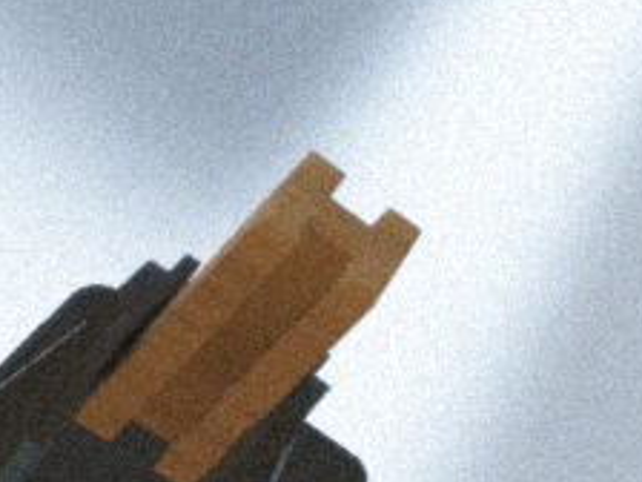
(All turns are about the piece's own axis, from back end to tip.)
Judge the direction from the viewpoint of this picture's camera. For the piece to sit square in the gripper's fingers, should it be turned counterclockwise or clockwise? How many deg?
clockwise, 6°
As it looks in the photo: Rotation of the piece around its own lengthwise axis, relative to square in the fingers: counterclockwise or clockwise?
counterclockwise
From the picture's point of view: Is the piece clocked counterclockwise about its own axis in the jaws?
yes
